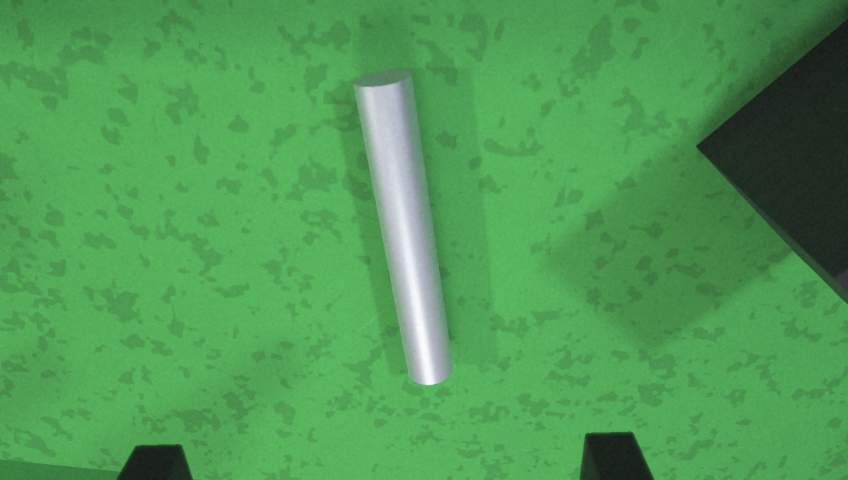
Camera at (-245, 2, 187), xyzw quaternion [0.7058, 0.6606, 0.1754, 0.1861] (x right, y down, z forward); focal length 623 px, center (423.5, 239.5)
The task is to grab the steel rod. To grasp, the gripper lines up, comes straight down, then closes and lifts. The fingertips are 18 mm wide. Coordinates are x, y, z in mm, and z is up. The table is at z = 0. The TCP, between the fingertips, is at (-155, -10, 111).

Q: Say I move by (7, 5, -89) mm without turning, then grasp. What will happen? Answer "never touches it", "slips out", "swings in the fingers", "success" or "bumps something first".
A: never touches it
